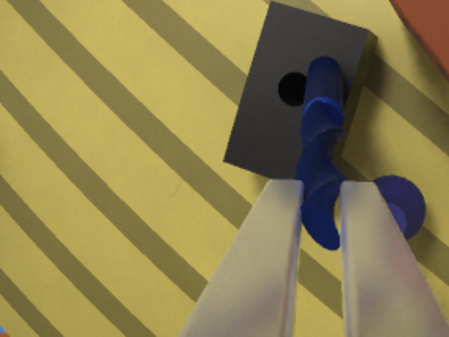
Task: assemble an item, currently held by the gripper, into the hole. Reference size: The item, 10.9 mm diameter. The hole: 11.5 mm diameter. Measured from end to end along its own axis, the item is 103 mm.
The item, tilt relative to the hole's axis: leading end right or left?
Left
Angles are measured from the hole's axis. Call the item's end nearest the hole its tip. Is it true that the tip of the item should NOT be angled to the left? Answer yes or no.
yes
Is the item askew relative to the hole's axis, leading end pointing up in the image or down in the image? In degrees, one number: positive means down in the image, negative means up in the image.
-17
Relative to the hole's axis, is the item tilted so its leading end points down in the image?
No
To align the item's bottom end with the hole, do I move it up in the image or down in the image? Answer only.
Down
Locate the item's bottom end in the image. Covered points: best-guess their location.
(324, 71)
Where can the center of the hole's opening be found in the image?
(294, 89)
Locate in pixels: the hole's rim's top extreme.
(294, 71)
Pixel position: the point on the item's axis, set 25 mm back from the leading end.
(323, 94)
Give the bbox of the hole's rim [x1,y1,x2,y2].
[277, 71, 311, 106]
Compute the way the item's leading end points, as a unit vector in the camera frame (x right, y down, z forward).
[-0.05, -0.29, 0.96]
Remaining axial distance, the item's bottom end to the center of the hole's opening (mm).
Unclear from nearly end-on: roughly 0 to 6 mm. A side view would settle it.
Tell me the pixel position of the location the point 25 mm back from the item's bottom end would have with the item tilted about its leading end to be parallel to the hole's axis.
(308, 68)
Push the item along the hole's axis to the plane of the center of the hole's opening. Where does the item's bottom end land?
(325, 71)
